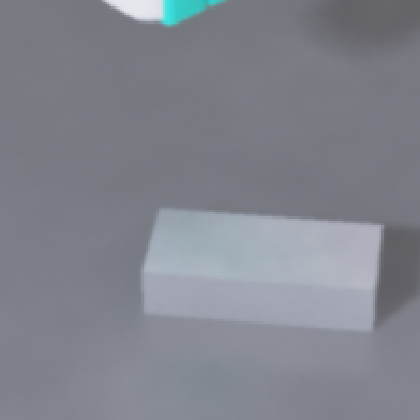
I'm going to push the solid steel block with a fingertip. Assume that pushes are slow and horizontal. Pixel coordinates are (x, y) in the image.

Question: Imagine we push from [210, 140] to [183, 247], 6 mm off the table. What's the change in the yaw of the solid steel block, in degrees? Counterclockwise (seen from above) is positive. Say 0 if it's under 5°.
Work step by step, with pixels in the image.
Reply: In the image, it goes mostly down.
The center of mass is at [264, 269].
The push's line passes left of the center of mass.
Pushing down, left of the center of mass, turns it counterclockwise.
Answer: 40
